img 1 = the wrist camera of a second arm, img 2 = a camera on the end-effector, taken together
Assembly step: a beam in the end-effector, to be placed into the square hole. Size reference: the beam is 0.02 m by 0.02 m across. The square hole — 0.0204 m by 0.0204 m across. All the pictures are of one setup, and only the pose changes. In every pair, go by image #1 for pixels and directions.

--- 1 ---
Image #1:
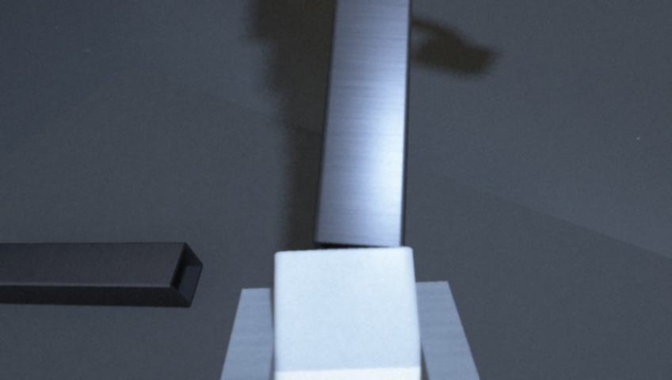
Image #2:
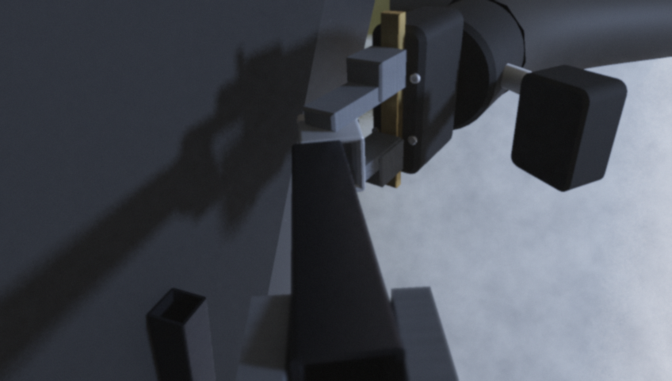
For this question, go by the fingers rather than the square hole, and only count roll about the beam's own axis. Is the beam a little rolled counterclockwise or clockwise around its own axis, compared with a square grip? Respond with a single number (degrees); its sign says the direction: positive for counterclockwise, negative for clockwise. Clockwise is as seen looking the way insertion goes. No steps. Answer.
0
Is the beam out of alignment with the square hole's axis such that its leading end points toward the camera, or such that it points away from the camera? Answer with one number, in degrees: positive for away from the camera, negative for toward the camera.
0
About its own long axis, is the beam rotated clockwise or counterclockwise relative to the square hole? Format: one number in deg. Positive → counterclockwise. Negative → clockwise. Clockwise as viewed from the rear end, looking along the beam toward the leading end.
-1
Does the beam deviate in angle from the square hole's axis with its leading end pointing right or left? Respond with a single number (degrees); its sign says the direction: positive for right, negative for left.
-6
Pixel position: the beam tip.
[357, 250]
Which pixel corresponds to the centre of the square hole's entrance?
[343, 257]
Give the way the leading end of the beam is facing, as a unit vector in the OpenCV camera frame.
[-0.08, 0.96, -0.27]
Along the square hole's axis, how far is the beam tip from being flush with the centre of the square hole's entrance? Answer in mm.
2.2 mm

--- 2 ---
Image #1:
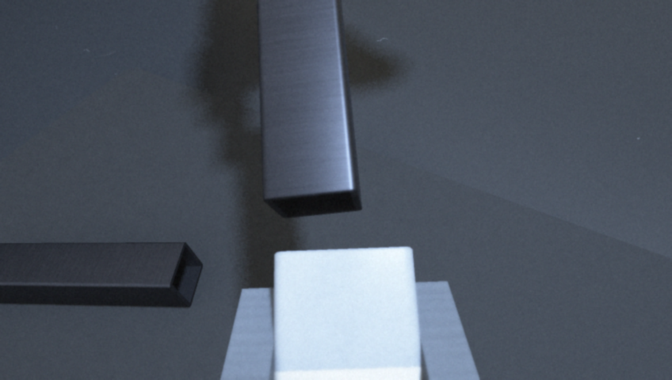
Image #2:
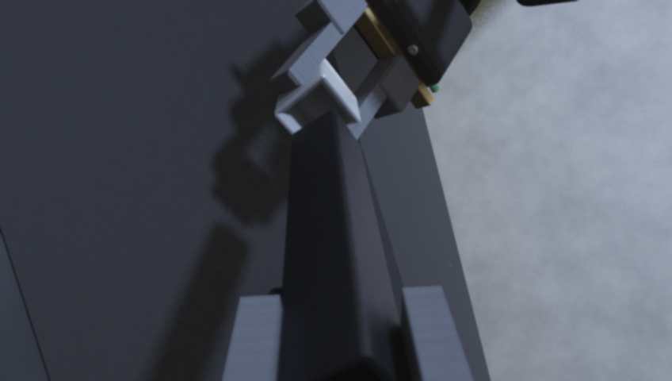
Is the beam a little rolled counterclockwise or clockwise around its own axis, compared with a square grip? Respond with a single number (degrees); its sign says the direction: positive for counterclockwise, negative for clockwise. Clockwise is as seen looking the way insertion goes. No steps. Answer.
30
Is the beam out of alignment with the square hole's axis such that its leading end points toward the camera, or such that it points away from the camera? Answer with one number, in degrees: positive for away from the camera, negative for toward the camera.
0
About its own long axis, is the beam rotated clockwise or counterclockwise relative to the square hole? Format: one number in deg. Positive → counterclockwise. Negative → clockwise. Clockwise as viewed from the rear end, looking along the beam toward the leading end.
-5
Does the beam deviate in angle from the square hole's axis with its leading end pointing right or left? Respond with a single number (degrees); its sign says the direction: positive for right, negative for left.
3
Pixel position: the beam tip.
[316, 205]
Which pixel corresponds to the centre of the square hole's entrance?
[343, 257]
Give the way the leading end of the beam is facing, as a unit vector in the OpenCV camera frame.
[0.08, 0.96, -0.28]
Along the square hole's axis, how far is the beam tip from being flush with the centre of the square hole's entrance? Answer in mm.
12.1 mm

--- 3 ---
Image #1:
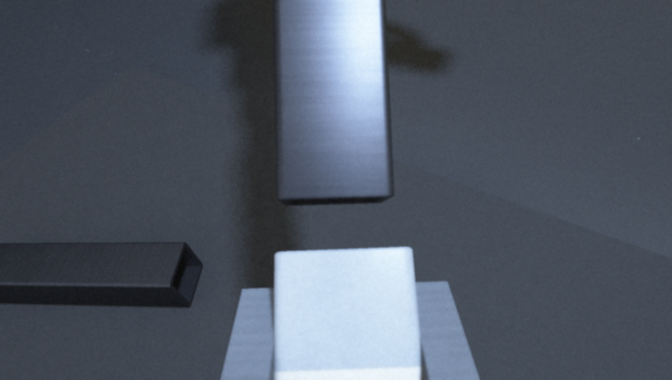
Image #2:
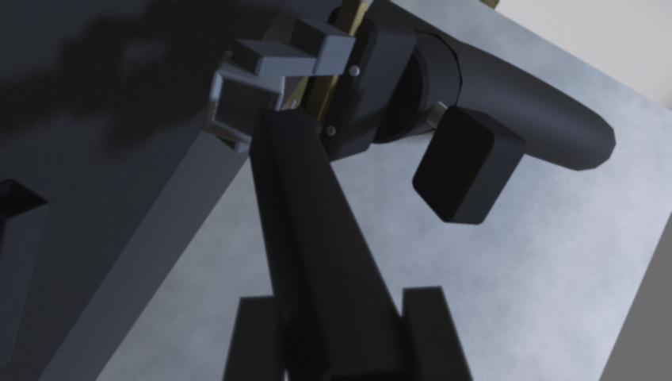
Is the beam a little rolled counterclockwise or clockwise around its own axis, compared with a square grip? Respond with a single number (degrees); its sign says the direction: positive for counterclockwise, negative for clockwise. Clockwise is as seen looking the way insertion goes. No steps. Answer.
-21
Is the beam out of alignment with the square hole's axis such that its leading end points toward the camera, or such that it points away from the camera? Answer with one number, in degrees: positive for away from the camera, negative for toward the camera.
11
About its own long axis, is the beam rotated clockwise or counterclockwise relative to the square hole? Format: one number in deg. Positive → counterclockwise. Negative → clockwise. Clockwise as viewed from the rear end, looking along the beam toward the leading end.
2
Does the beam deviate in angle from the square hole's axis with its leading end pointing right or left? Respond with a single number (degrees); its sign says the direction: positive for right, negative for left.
0
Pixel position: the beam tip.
[334, 201]
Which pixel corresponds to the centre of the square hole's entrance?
[343, 257]
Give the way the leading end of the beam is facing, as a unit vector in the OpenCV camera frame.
[0.03, 0.99, -0.10]
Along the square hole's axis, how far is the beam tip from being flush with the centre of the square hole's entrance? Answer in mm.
8.8 mm

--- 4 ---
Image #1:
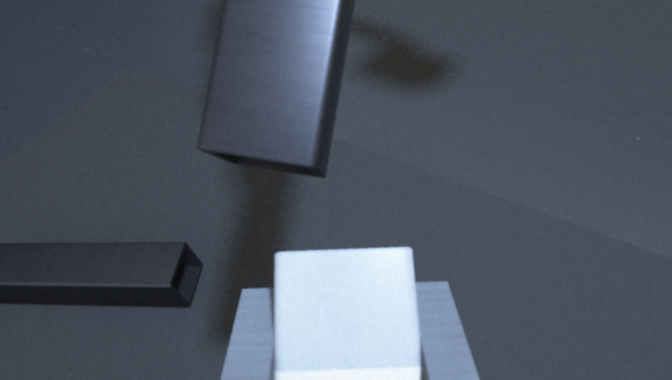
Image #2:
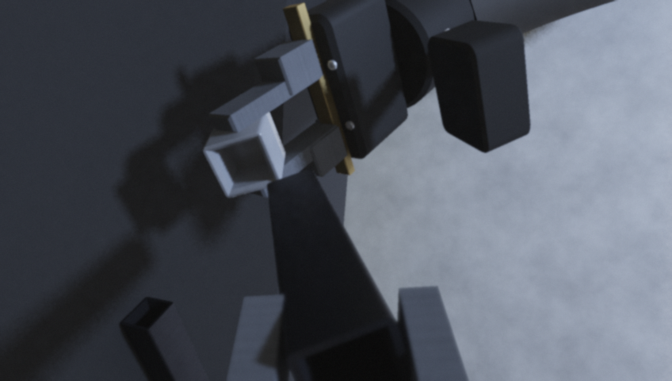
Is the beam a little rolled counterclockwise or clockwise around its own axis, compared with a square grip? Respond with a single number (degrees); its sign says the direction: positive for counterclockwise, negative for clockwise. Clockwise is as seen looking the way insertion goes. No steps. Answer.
14
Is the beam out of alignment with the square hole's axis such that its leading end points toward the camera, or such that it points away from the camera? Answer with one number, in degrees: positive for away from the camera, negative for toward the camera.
14
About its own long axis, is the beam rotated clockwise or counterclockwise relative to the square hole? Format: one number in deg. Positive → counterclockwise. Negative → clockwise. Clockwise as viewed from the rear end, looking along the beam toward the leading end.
-1
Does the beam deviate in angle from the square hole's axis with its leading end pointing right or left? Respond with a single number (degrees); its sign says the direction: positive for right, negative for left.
-11
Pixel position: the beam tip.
[267, 165]
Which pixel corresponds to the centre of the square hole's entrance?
[343, 257]
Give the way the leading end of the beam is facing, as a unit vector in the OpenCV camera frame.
[-0.16, 0.99, -0.05]
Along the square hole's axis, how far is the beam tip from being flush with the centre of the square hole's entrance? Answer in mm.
14.7 mm

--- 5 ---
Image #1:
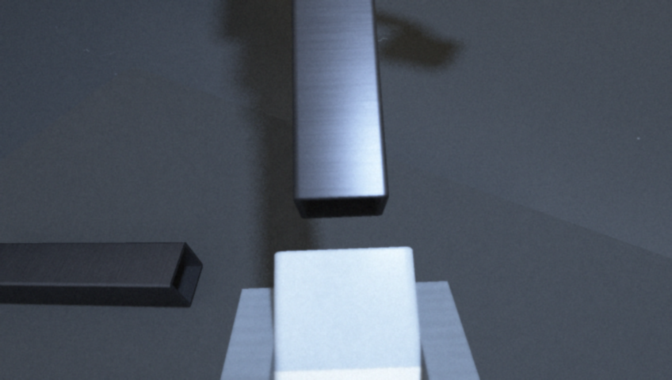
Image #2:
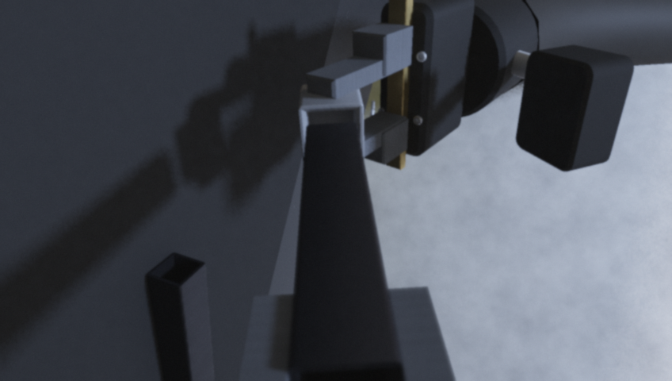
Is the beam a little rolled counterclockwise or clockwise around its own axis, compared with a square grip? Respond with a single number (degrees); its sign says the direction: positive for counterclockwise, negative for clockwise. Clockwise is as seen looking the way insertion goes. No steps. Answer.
0
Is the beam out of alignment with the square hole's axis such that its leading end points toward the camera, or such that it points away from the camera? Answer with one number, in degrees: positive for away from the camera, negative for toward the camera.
0
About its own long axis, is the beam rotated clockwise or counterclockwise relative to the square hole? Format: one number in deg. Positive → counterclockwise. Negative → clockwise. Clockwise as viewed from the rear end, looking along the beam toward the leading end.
0
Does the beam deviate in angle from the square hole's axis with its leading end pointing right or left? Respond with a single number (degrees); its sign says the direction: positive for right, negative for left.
0
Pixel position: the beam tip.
[341, 208]
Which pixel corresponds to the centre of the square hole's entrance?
[343, 257]
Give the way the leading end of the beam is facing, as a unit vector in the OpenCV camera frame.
[0.04, 0.96, -0.28]
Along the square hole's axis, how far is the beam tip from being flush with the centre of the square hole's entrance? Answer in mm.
11.3 mm
